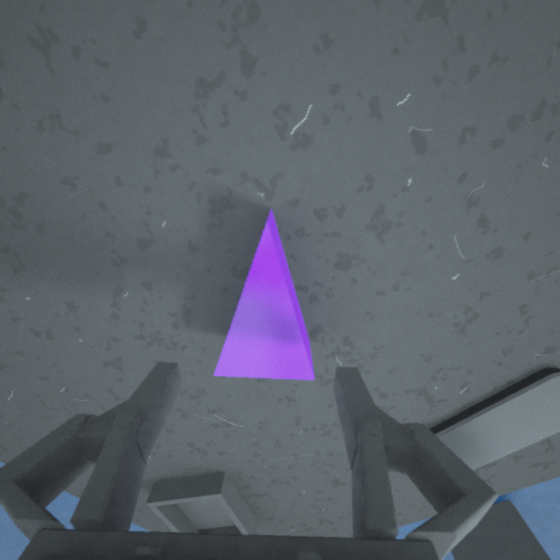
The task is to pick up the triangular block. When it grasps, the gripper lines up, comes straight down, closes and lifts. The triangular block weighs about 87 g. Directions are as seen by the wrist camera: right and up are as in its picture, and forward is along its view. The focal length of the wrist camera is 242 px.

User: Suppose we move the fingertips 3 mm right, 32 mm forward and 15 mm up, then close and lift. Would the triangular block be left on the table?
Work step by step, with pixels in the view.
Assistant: Open fingertips: (208, 326) and (326, 329)
Their height above the table: 24 mm
Way in: clear.
The fingers overlap it by 12 mm from their tips.
Width at the pads: 45 mm
Once gripped, the pads press on it about 20° from head-on.
Weight: about 87 g
Center of mass: (267, 317), 3 mm horizontally from the middle of where it's gripped
The pads can hold that.
Answer: No.

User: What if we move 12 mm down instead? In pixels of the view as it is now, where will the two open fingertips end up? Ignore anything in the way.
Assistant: (180, 402) and (334, 406)

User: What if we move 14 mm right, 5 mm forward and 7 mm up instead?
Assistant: (214, 356) and (361, 360)

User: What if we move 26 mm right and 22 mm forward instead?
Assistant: (244, 358) and (372, 361)

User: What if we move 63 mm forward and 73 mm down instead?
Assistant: (216, 443) and (314, 446)
